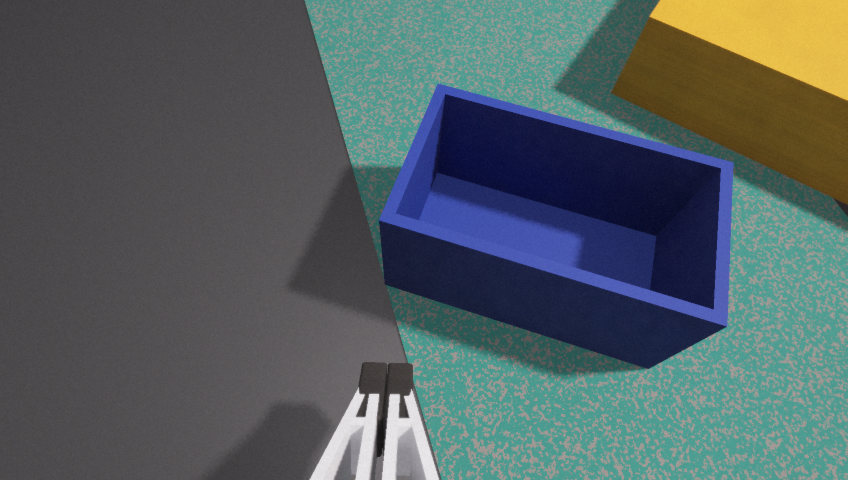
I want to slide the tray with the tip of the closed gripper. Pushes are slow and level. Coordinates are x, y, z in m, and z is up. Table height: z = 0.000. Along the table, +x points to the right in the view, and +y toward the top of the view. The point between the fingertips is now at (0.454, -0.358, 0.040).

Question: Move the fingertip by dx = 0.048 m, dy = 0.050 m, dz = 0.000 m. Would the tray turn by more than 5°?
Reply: No
